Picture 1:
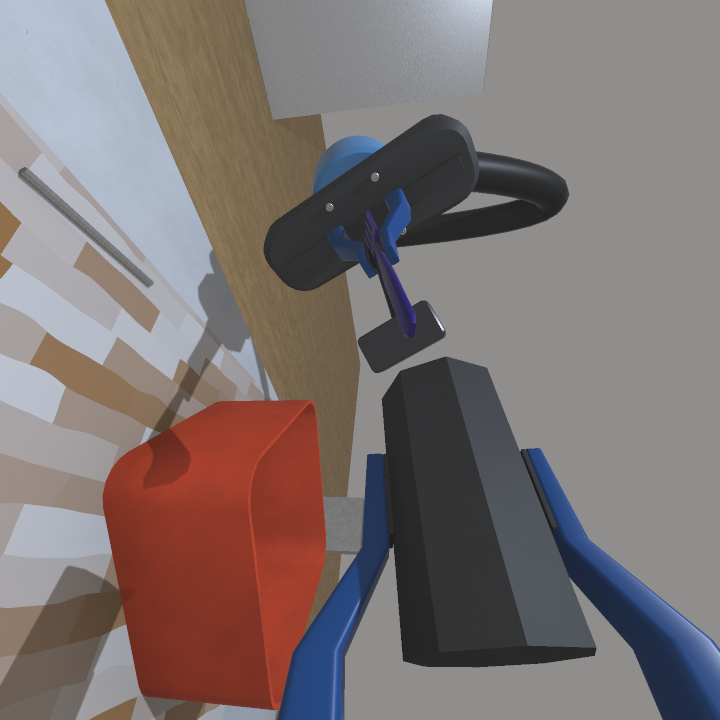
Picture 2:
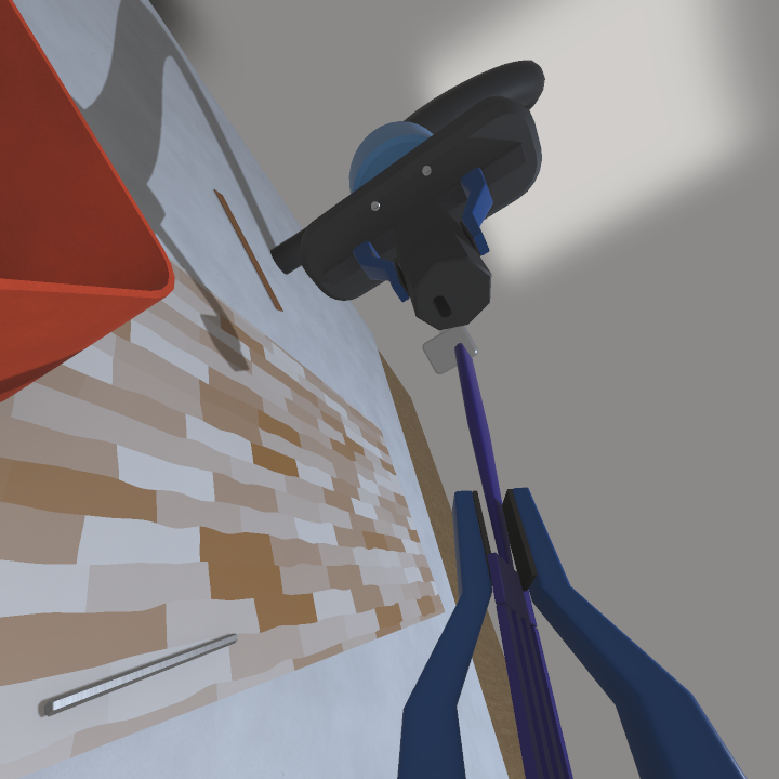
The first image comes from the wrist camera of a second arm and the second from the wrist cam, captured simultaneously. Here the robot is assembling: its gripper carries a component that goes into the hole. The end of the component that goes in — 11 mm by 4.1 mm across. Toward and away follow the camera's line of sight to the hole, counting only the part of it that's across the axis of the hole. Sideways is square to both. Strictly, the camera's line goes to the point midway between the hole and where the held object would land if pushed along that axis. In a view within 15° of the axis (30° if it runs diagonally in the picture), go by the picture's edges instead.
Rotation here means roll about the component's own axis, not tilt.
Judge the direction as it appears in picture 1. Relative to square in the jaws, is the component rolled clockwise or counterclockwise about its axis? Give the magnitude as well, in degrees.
Clockwise, 32°
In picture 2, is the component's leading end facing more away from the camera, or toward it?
Away
